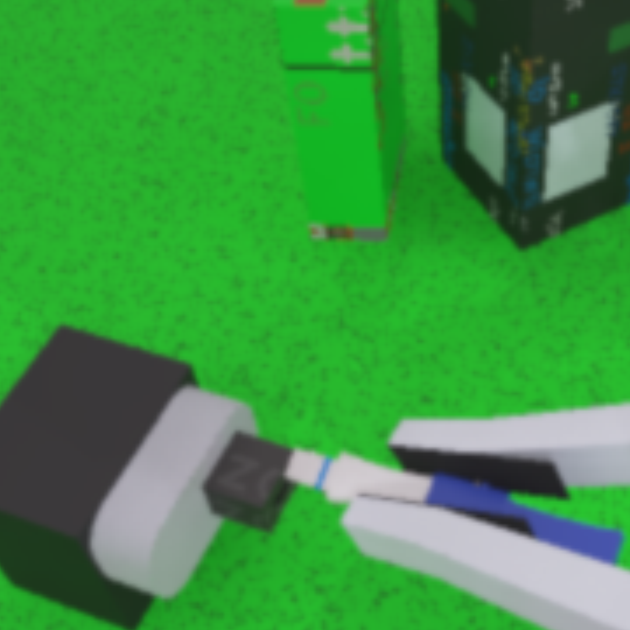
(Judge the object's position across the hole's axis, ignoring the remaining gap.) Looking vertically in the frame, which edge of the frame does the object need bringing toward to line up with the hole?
The bottom edge

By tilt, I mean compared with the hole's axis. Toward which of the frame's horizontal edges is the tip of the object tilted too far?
Toward the bottom edge

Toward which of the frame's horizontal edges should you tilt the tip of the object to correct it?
Toward the top edge

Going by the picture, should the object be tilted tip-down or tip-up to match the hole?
tip-up
